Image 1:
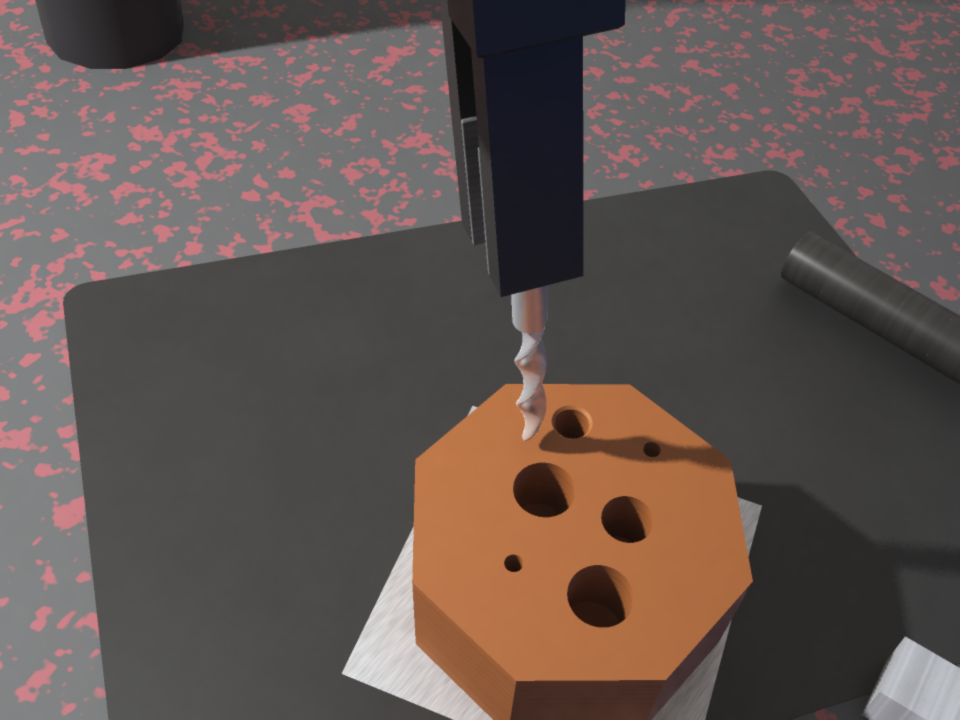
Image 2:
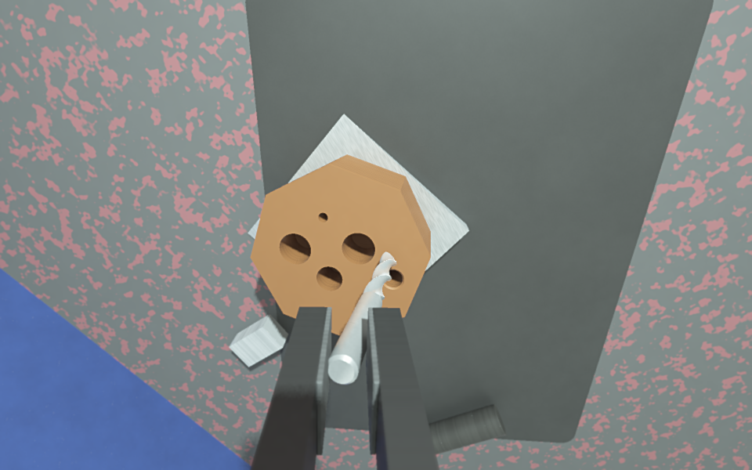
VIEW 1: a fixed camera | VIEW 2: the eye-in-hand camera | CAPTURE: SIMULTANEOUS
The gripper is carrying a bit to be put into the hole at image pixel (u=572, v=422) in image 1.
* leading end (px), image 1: (531,429)
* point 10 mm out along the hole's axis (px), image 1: (575,405)
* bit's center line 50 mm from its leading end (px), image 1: (530,345)
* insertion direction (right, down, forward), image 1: [-0.03, 0.59, 0.80]
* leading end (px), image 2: (389,258)
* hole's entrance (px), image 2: (392,279)
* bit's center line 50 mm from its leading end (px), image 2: (375,291)
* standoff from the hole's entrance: 6 mm
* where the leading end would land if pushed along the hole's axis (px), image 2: (390,255)
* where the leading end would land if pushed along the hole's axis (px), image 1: (530,438)

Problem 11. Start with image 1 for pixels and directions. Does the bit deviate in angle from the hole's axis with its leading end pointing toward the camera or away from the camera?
away

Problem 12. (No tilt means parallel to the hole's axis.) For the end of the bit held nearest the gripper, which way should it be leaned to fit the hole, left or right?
right

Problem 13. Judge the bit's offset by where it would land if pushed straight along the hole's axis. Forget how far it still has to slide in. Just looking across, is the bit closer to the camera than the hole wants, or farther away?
closer

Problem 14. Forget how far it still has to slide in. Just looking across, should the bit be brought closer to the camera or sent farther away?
farther away

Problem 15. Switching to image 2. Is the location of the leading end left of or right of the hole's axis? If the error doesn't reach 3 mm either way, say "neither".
left

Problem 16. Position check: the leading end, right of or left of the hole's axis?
left
